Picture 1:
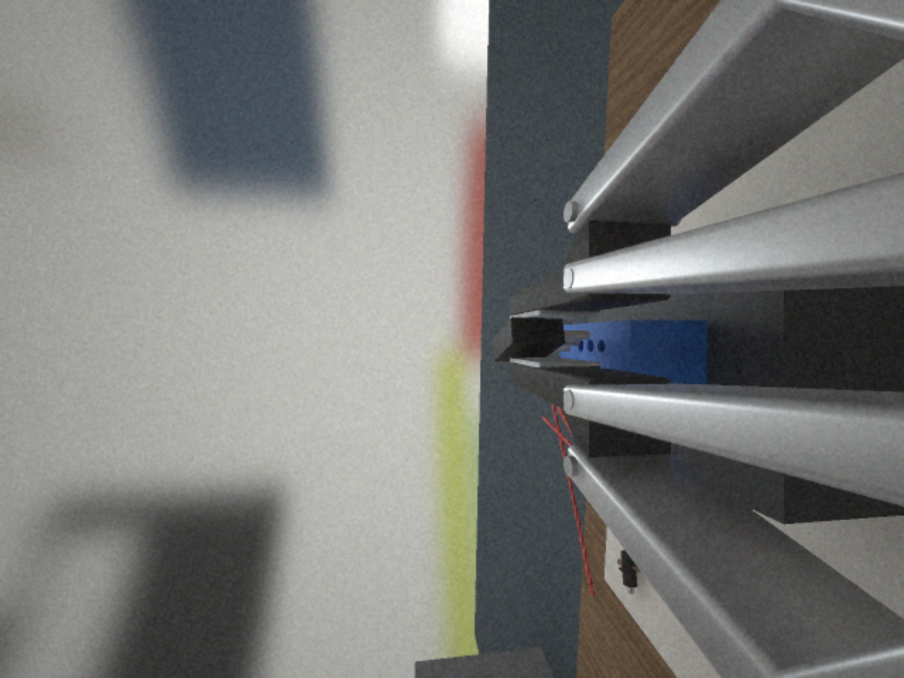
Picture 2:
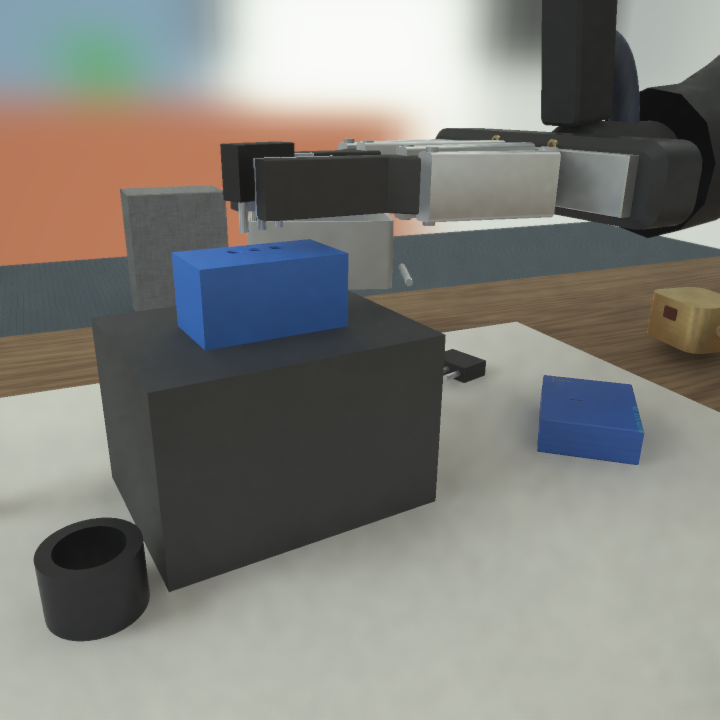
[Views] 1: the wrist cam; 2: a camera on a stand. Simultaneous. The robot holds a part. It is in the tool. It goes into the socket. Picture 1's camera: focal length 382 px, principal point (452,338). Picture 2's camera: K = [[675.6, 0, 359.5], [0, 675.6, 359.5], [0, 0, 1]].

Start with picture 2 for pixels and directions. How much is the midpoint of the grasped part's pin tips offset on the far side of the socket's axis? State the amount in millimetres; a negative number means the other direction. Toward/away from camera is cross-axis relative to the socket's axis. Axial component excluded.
2.8
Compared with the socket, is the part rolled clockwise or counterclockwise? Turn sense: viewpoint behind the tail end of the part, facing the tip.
counterclockwise
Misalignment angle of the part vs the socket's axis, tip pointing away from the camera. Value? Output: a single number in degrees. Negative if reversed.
-1
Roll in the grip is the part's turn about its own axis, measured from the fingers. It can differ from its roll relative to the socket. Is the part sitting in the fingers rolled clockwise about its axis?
no
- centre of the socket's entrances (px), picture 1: (590,346)
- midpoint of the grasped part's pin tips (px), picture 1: (577,341)
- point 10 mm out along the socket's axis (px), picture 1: (565,346)
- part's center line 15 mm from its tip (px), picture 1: (539,341)
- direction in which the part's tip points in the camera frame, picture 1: [0.99, 0.01, 0.14]
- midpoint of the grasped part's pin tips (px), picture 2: (261,229)
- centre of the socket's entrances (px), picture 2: (255,249)
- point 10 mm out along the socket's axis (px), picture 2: (254,221)
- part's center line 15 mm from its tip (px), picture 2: (259,185)
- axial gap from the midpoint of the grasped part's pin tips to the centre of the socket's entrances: 6.6 mm
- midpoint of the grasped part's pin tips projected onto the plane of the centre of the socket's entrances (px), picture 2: (262,247)
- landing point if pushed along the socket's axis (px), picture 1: (594,341)
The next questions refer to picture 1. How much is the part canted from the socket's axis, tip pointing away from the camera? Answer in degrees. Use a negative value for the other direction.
0
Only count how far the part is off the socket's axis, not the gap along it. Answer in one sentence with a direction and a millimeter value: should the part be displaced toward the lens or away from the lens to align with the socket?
It should be displaced 3.3 mm away from the lens.
